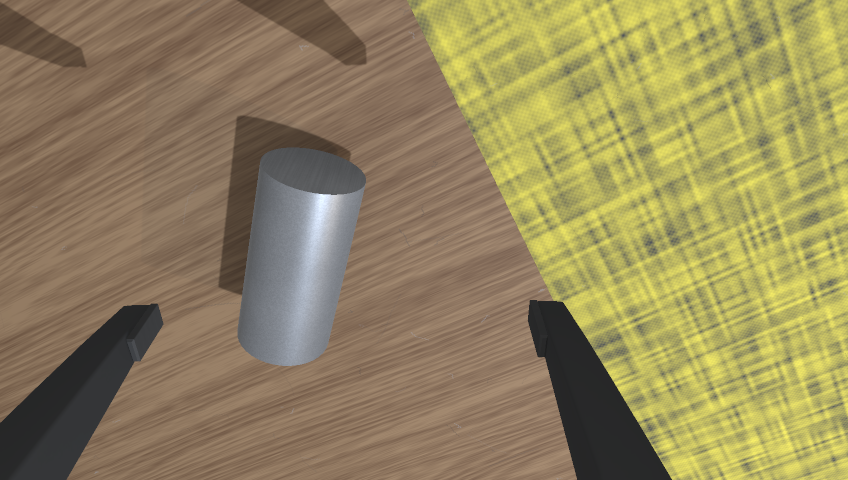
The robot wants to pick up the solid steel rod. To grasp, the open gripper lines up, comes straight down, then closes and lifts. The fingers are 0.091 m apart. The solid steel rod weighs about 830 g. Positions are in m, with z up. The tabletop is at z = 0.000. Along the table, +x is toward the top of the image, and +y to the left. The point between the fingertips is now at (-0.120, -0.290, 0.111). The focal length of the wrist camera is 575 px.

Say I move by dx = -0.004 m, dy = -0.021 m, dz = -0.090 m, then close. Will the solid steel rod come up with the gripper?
No

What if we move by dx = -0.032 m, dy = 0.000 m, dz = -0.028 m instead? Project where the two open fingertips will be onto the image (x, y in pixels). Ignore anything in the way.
(218, 343) and (504, 340)
